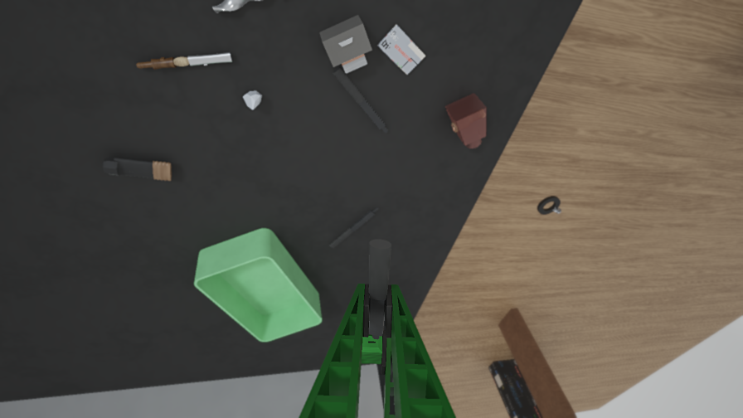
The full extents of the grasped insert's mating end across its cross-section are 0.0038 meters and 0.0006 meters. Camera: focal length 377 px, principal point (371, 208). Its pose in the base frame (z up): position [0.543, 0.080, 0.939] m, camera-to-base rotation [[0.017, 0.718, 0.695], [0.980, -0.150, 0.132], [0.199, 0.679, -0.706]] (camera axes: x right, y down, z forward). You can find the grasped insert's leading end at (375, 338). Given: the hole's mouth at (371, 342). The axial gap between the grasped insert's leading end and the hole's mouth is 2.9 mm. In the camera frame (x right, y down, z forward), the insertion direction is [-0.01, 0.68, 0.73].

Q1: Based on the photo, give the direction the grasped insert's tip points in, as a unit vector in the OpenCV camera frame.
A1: [-0.01, 0.68, 0.73]
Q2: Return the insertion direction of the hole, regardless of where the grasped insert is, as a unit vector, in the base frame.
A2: [1.00, -0.02, -0.06]
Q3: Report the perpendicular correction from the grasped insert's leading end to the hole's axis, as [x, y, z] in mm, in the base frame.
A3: [0.0, -2.2, 0.1]
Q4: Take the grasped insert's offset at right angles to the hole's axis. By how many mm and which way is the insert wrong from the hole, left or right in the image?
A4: 2.1 mm right
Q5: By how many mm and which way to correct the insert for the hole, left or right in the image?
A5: 2.1 mm left
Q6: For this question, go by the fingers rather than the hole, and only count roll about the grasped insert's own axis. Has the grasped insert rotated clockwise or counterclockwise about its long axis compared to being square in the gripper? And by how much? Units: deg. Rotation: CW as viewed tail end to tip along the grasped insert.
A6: Hard to tell from this view: probably between 18.0 degrees clockwise and 17.0 degrees counterclockwise. I'd look again from closer, or from another side.
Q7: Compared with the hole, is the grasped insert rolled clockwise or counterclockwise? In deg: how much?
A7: Unclear from this view: somewhere between 15.0 degrees clockwise and 21.0 degrees counterclockwise. A closer look or another angle would help.
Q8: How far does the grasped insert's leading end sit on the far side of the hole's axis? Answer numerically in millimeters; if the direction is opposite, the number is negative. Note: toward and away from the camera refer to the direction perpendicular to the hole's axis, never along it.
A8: +0.7
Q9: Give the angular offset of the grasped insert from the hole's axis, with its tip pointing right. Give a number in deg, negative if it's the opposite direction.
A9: 0.0
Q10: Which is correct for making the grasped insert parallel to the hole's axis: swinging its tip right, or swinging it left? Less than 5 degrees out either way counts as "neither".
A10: neither
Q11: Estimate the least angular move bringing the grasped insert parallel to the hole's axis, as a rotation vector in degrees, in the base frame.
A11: [0, 0, 0]
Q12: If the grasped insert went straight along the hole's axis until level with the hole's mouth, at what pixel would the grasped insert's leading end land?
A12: (375, 341)
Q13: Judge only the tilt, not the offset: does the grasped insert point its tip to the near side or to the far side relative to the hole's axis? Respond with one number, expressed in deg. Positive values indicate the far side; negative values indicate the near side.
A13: 0.0
